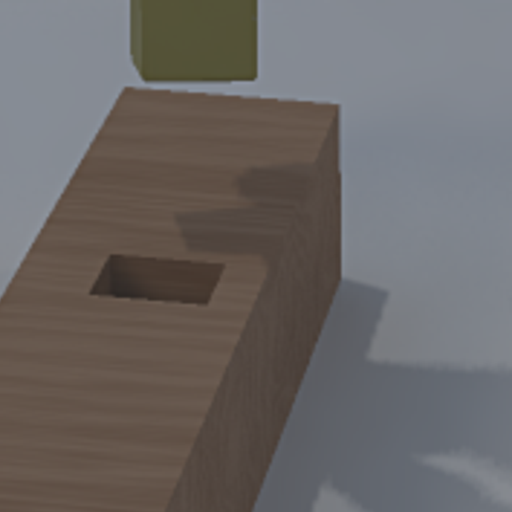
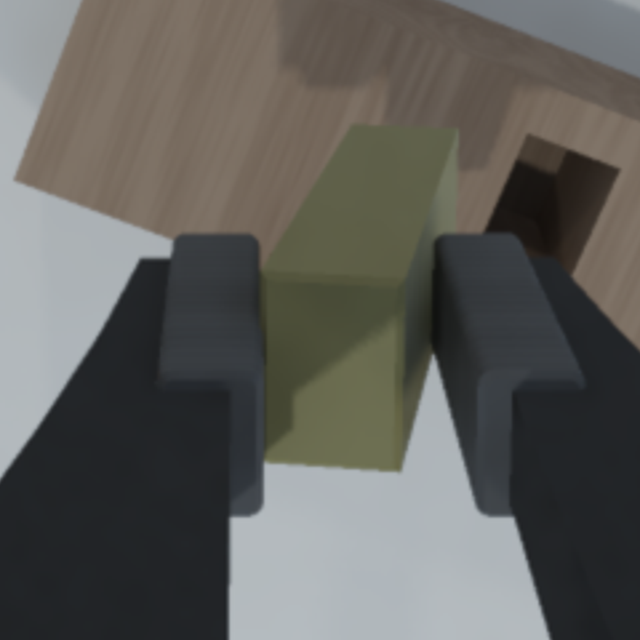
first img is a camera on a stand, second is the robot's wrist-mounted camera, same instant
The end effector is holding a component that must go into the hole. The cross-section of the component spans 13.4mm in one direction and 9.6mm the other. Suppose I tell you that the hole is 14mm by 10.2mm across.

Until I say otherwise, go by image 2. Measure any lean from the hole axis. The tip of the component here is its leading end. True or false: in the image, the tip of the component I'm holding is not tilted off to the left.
True

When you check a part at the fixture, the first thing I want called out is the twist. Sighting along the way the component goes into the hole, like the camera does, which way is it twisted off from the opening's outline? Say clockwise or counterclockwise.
counterclockwise

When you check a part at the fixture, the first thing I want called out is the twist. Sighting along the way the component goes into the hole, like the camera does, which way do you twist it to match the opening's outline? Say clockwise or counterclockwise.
clockwise

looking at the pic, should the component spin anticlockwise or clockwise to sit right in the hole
clockwise

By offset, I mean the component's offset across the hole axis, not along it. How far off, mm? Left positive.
12.4 mm

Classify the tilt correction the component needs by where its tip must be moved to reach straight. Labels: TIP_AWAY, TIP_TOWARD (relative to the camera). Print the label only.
TIP_TOWARD

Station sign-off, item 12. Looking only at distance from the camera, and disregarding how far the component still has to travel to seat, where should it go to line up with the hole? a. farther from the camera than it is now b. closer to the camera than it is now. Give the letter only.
a

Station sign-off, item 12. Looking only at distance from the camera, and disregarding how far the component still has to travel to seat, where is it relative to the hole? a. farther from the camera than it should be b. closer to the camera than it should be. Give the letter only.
b
